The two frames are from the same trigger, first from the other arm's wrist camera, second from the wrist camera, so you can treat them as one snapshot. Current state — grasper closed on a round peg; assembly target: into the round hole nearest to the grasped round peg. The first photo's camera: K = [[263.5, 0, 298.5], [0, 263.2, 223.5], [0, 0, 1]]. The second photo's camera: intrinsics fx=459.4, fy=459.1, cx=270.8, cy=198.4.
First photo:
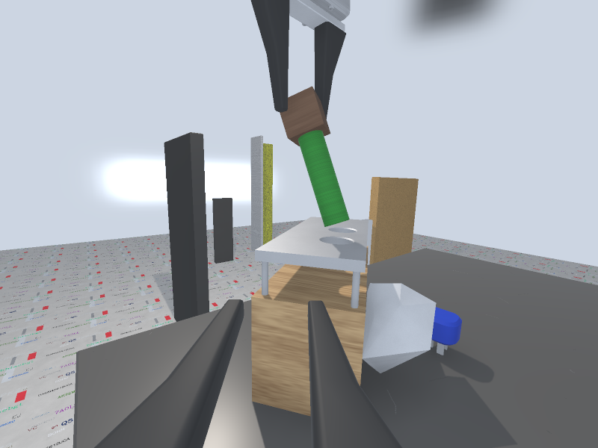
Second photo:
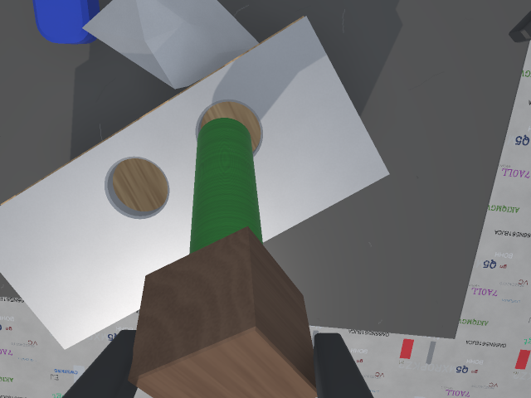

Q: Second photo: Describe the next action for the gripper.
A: Tilt the round peg's back end 6 deg left and 20 deg up in the image, pivoting on its tip. Then guide it straight in.
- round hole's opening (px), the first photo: (336, 240)
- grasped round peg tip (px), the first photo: (337, 223)
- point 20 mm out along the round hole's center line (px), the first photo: (337, 217)
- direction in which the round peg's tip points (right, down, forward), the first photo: [0.29, 0.96, -0.01]
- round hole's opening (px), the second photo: (229, 133)
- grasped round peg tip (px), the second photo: (224, 141)
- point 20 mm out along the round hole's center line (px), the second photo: (224, 141)
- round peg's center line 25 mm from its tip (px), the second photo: (225, 176)
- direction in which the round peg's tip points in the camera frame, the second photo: [-0.09, -0.61, 0.79]
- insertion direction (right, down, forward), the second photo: [0.01, -0.30, 0.96]
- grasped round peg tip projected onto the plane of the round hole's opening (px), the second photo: (228, 136)
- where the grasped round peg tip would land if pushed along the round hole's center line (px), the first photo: (336, 239)
